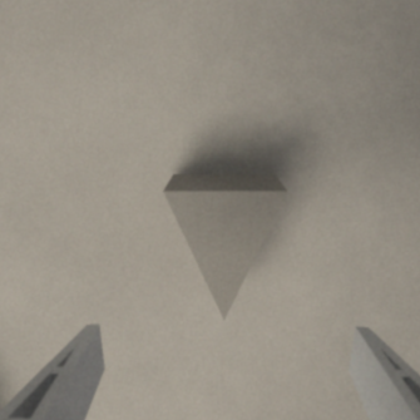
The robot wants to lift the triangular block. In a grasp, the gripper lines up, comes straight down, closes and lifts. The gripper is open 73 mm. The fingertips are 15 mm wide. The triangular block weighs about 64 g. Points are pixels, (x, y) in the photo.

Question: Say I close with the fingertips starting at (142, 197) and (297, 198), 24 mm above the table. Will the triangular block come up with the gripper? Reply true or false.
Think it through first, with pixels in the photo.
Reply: Way in: clear.
The fingers overlap it by 20 mm from their tips.
Width at the pads: 52 mm
Once gripped, the pads press on it head-on.
Weight: about 64 g
Center of mass: (224, 224), 17 mm horizontally from the middle of where it's gripped
The pads can hold that.
Answer: true
